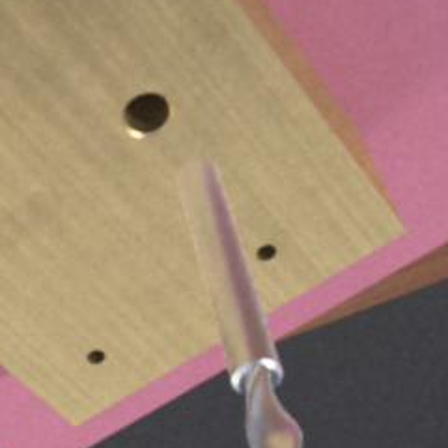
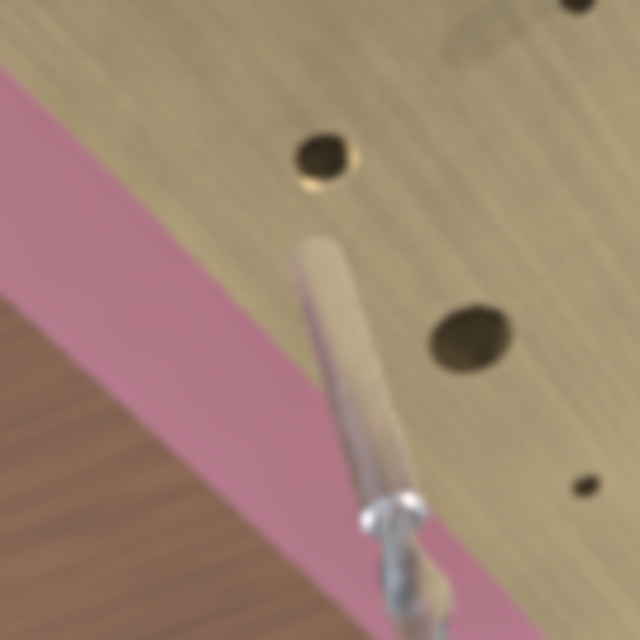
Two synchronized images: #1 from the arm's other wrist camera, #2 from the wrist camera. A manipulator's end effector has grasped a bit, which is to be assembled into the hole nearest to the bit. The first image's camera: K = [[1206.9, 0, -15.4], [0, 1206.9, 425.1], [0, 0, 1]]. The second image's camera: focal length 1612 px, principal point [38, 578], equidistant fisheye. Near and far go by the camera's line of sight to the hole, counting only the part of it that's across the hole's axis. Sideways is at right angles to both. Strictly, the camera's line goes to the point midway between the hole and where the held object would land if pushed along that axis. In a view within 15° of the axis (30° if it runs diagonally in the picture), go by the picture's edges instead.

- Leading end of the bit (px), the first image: [197, 174]
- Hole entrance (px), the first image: [147, 115]
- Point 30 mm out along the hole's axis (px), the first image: [203, 329]
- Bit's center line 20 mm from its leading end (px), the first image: [242, 327]
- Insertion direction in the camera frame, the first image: [-0.05, -0.73, 0.68]
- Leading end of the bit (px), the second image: [314, 255]
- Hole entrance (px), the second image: [324, 161]
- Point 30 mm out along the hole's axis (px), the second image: [418, 432]
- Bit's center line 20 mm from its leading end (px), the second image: [375, 452]
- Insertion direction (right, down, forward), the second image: [-0.05, -0.73, 0.68]
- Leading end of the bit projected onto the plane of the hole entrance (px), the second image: [286, 170]
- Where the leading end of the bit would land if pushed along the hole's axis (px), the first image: [177, 106]
